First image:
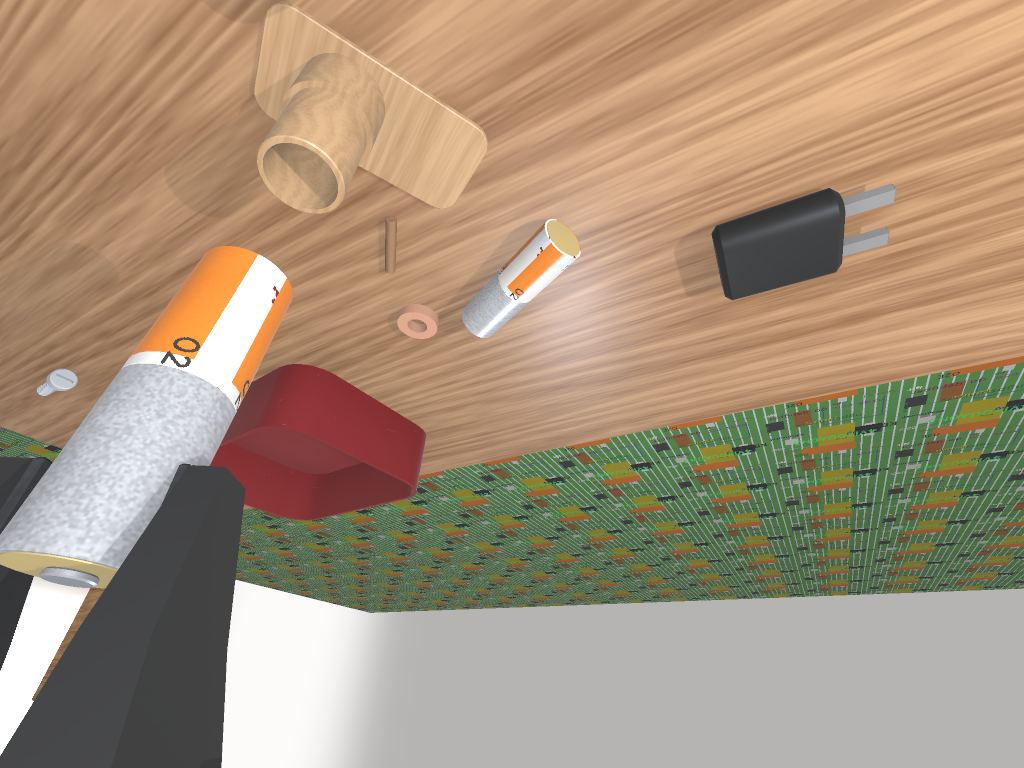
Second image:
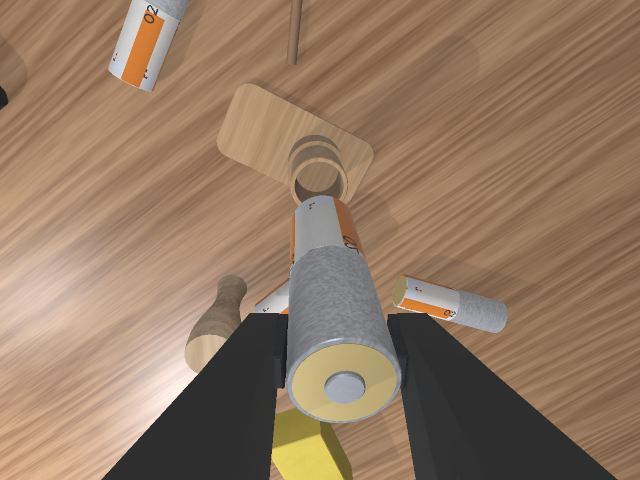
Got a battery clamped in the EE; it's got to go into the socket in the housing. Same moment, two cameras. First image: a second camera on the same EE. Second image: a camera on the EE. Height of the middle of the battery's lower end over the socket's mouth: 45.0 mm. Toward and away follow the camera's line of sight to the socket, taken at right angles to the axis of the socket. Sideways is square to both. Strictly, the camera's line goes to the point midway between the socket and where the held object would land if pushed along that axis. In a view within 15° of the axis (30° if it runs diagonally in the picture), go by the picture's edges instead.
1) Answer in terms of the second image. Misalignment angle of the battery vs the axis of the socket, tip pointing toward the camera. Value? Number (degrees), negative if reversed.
3.2
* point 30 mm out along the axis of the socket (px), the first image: [266, 242]
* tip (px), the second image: [322, 224]

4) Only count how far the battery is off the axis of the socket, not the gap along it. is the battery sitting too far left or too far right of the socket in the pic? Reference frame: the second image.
too far left

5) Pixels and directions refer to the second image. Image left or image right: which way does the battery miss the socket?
Image left
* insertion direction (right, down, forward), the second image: [-0.05, -0.40, 0.92]
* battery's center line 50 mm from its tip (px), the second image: [335, 316]
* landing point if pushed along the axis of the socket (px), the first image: [304, 176]
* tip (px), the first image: [249, 280]
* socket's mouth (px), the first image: [301, 178]
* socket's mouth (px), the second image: [319, 186]
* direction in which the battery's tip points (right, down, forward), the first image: [0.05, -0.79, 0.61]
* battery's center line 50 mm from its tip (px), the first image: [141, 459]
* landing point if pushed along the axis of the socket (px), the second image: [316, 187]
